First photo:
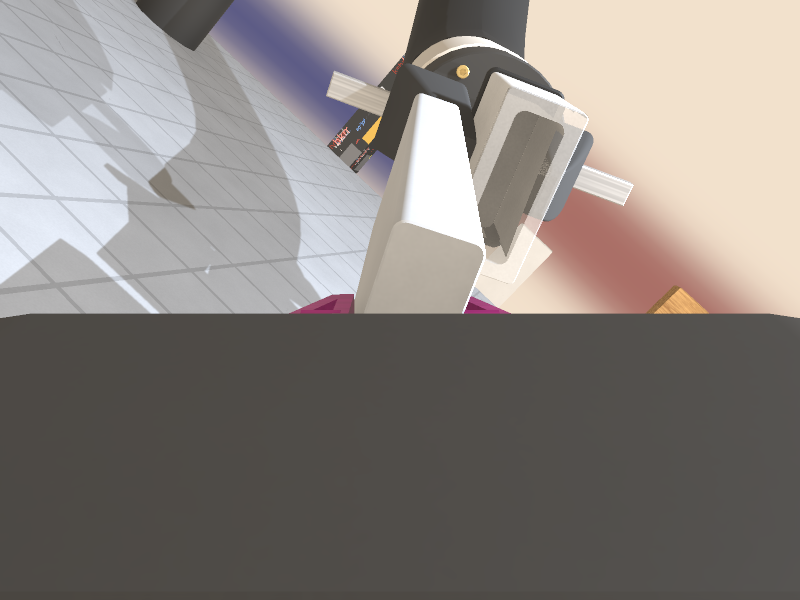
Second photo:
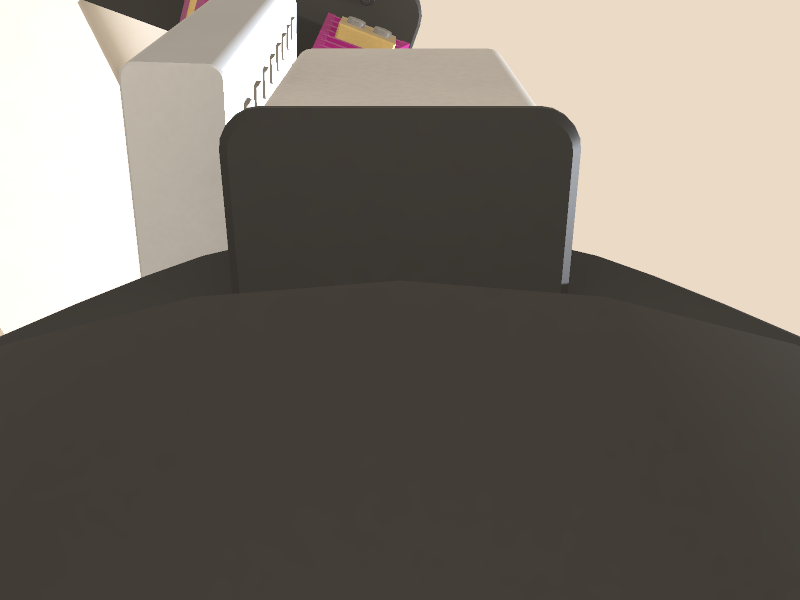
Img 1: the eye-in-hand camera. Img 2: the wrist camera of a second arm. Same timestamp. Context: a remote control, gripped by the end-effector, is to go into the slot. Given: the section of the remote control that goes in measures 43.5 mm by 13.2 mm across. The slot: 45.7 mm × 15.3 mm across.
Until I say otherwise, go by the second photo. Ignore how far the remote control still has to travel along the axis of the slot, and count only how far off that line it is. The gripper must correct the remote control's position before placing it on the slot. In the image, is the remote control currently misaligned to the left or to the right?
To the left
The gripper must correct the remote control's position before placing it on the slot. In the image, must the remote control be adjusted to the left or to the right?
To the right
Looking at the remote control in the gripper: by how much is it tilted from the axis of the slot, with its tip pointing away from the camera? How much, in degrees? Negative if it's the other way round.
+1
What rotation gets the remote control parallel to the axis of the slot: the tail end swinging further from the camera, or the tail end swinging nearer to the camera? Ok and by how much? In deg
1° further
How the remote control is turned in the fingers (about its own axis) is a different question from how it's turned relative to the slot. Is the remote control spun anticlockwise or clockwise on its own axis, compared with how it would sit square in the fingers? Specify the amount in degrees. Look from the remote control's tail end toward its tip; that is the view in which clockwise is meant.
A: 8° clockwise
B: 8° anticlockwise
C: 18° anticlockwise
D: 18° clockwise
D
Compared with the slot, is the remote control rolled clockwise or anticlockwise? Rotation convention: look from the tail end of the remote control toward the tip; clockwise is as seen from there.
Anticlockwise
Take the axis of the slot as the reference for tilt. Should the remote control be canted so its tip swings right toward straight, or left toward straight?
Left
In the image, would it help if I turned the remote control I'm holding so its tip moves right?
No
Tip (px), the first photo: (414, 171)
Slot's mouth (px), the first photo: (511, 190)
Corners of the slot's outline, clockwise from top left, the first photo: (518, 107), (567, 126), (504, 267), (458, 251)
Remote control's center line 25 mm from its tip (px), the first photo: (412, 194)
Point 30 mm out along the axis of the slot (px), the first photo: (527, 220)
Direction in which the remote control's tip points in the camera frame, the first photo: [0.04, -0.40, 0.91]
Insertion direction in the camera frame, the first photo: [0.00, -0.39, 0.92]
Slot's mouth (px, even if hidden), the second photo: (400, 259)
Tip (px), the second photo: (184, 228)
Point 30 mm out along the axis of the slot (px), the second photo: (400, 192)
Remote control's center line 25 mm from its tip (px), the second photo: (214, 170)
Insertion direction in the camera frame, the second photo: [0.00, 0.42, -0.91]
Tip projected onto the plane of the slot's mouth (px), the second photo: (182, 230)
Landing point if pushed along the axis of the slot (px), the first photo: (414, 170)
